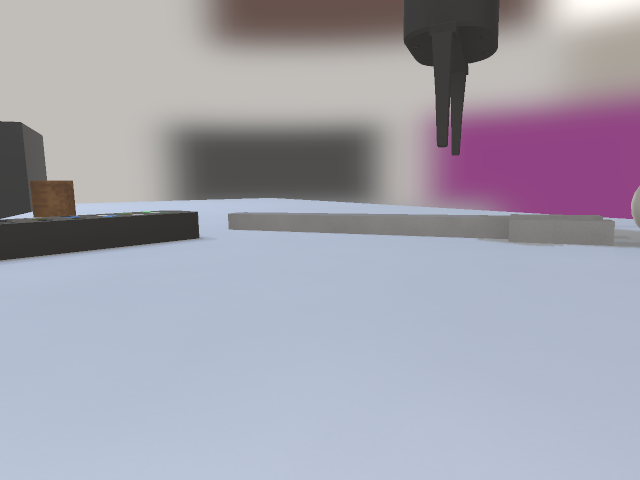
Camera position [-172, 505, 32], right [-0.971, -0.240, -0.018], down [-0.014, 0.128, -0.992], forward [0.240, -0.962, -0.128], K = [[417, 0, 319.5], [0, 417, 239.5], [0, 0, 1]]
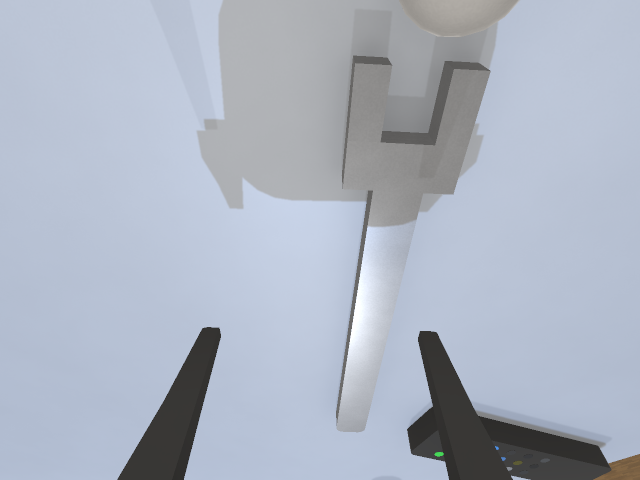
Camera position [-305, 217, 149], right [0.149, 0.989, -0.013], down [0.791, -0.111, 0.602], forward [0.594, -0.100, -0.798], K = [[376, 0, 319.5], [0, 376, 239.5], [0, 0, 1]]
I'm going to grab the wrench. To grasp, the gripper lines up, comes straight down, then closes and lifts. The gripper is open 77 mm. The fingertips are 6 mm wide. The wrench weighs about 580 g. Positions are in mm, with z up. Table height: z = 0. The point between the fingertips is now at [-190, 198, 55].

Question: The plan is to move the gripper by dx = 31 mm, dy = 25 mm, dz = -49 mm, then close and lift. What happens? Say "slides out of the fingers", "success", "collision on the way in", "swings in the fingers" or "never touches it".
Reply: success

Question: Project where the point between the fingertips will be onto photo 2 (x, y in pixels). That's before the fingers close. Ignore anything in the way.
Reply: [375, 292]

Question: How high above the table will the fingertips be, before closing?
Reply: 5 mm

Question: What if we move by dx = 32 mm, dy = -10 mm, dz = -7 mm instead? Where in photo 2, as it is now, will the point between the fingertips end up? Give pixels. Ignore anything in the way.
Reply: [308, 367]

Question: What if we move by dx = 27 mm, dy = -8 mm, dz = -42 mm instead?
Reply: [312, 303]

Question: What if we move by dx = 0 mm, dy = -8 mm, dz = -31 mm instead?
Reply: [303, 279]
